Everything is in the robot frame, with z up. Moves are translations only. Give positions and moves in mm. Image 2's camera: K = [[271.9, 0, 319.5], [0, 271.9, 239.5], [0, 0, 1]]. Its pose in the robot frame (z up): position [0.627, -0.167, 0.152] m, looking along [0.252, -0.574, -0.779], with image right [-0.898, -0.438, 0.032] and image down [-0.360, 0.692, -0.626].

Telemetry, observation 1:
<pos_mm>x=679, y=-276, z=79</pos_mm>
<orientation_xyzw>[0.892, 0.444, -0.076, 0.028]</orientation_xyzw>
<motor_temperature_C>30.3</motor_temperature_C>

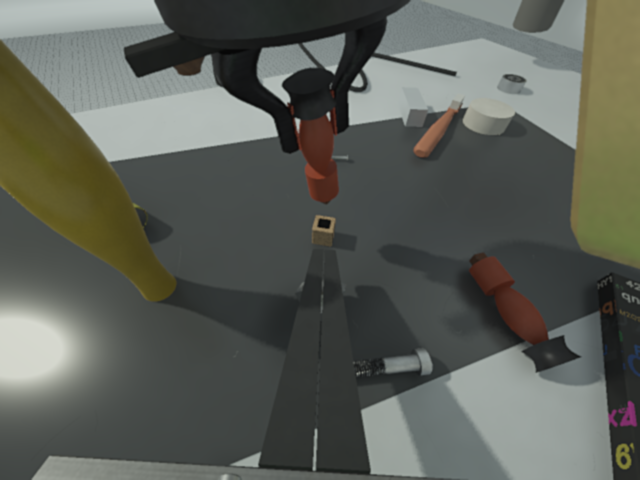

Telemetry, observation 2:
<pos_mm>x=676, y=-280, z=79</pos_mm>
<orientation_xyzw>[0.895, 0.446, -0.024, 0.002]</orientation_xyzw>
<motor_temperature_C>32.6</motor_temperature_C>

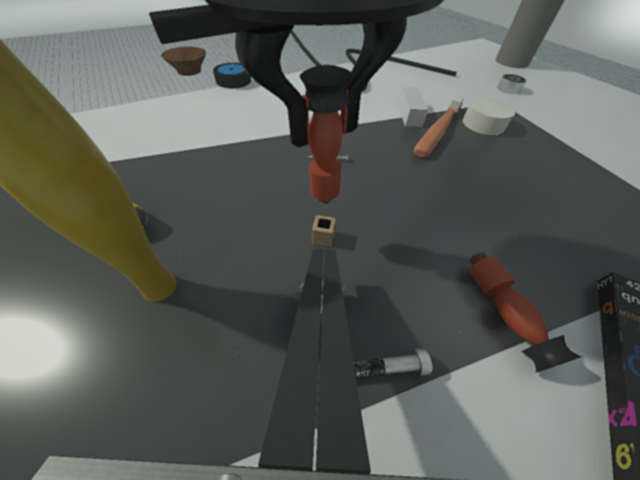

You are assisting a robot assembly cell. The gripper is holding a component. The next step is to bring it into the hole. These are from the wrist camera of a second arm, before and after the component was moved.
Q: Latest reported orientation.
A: [0.895, 0.446, -0.024, 0.002]

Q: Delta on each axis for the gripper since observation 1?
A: x=-3, y=-4, z=0
